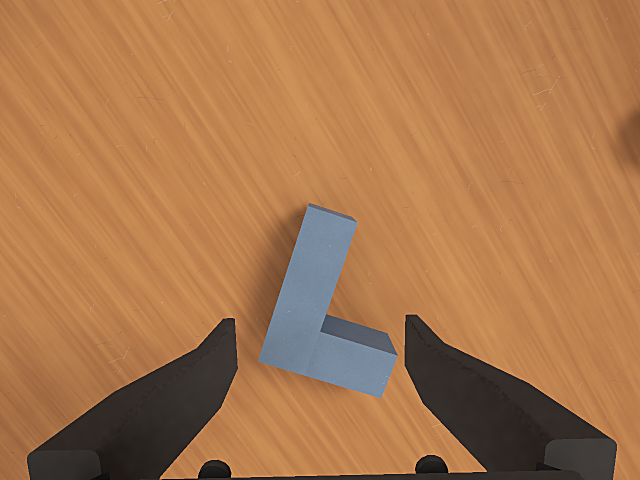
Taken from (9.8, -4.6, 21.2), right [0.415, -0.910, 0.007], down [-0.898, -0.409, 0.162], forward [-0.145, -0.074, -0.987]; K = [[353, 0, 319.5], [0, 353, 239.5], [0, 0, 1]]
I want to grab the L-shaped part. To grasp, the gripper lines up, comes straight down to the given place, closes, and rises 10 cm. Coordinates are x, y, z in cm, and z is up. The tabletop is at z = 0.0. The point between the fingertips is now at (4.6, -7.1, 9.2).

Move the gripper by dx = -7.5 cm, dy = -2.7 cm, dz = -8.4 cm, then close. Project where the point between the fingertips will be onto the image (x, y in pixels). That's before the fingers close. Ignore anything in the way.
(309, 400)

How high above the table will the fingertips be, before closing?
0.8 cm

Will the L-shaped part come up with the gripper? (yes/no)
no

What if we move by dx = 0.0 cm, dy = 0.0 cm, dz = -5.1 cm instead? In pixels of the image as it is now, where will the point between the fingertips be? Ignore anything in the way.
(319, 297)

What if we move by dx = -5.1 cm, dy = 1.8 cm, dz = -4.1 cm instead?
(243, 378)

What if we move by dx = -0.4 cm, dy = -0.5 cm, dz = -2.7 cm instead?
(326, 326)
